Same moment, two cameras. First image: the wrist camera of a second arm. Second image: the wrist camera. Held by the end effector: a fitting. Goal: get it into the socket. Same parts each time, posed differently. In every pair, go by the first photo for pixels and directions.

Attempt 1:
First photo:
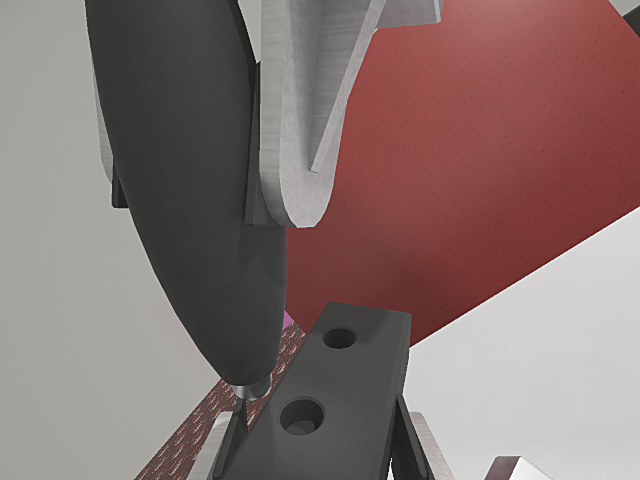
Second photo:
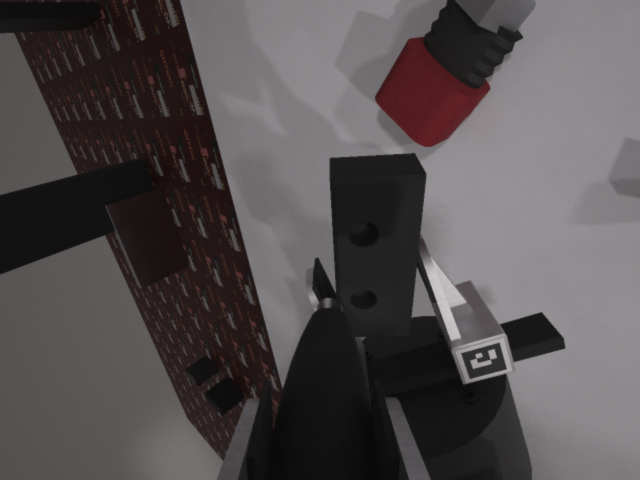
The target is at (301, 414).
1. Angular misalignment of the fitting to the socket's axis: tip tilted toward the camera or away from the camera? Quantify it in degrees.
away, 2 deg
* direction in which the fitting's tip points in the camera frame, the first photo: [0.10, 0.91, 0.40]

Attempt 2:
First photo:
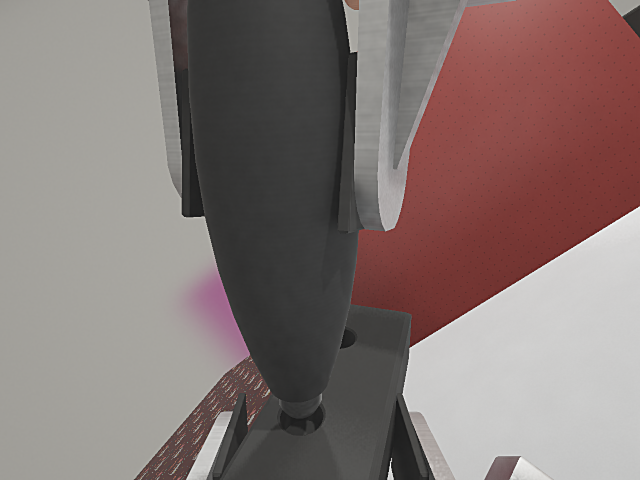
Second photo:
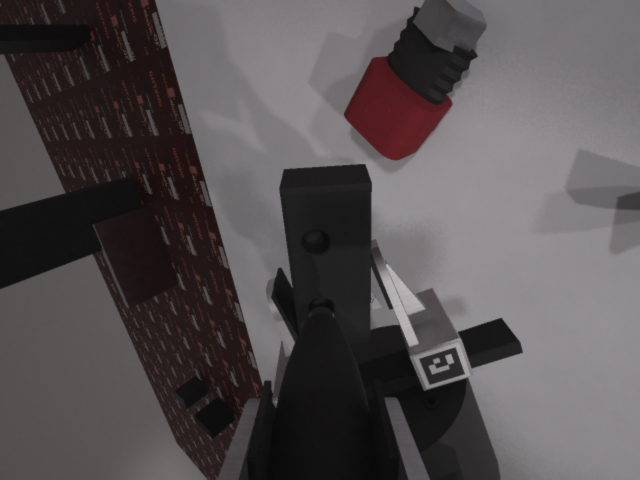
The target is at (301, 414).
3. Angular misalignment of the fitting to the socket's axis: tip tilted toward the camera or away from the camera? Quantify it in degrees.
0 deg
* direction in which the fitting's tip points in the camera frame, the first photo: [0.04, 0.93, 0.37]

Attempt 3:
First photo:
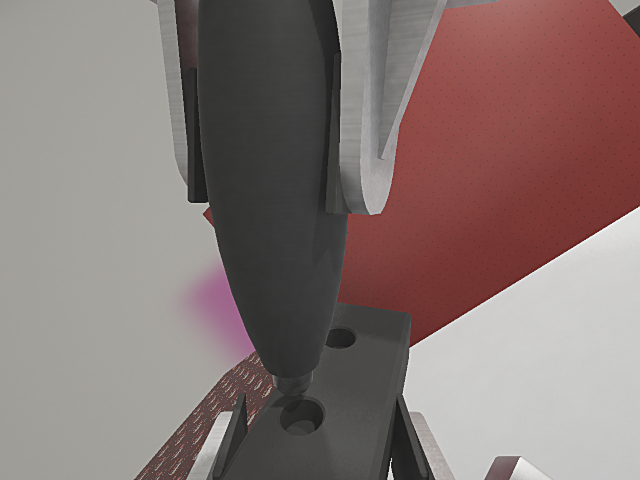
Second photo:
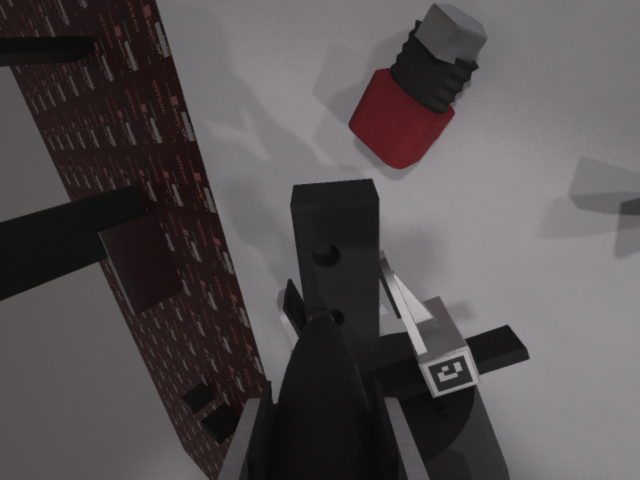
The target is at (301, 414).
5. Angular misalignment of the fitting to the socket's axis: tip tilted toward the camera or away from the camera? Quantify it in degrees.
toward, 2 deg
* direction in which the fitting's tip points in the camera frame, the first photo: [0.03, 0.94, 0.34]

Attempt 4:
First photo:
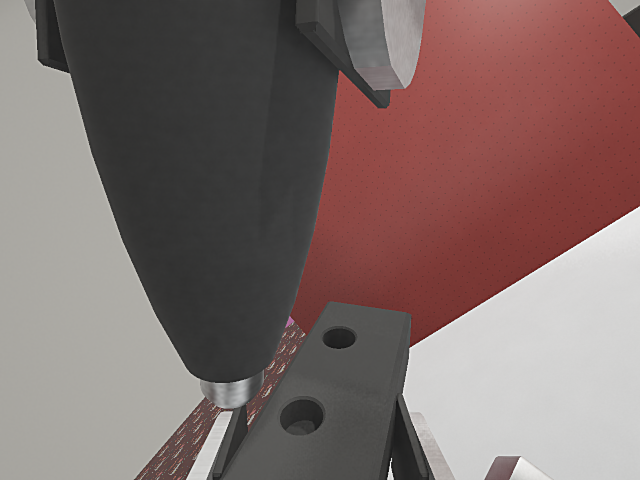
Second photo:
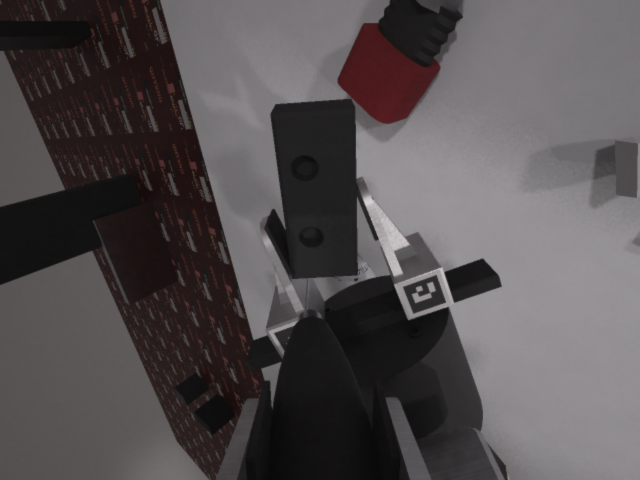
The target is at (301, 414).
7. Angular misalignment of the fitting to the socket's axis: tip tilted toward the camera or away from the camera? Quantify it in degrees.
away, 1 deg
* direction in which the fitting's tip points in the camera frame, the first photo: [-0.05, 0.93, 0.37]

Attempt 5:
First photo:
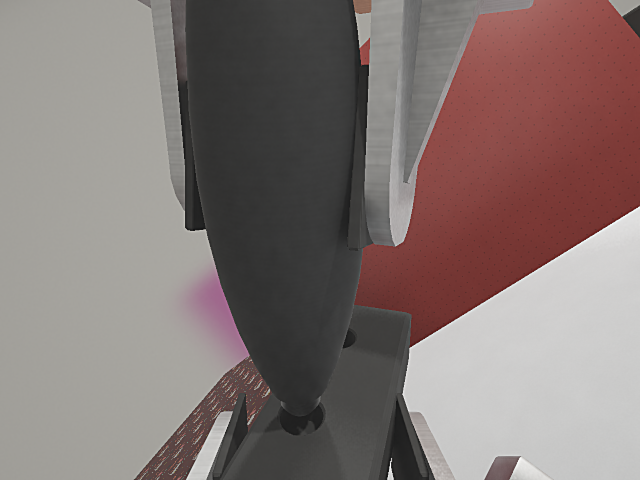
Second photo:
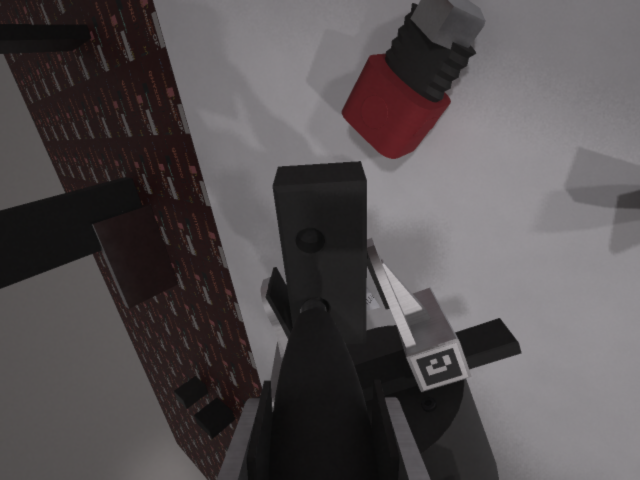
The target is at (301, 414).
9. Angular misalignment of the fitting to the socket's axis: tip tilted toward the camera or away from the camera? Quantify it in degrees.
away, 6 deg
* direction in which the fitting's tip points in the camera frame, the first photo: [0.03, 0.89, 0.46]

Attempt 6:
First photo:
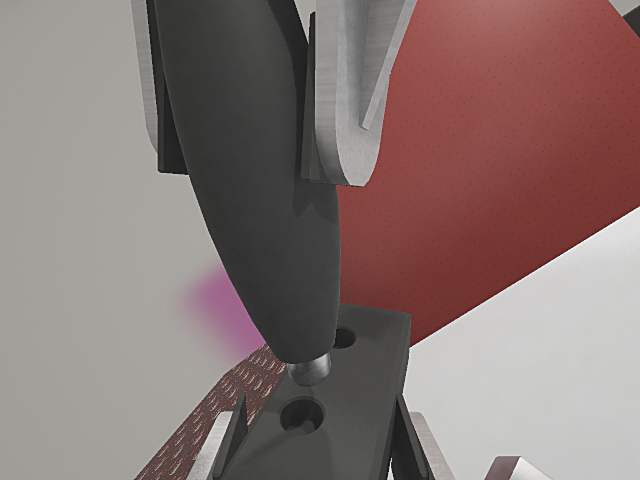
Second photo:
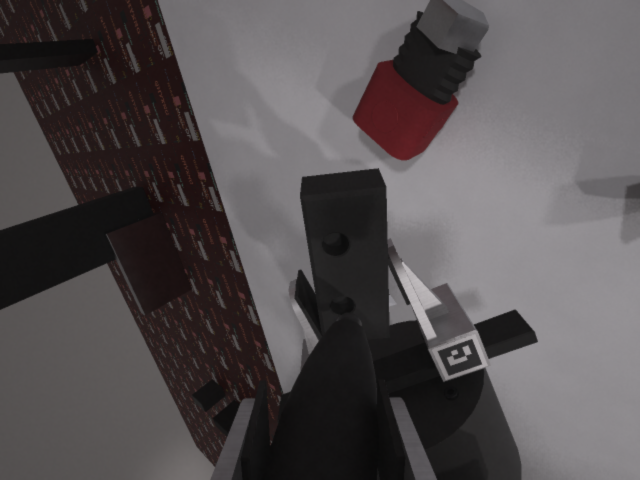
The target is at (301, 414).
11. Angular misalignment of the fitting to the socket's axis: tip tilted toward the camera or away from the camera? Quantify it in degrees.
toward, 9 deg
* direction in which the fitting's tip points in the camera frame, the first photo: [0.20, 0.95, 0.22]
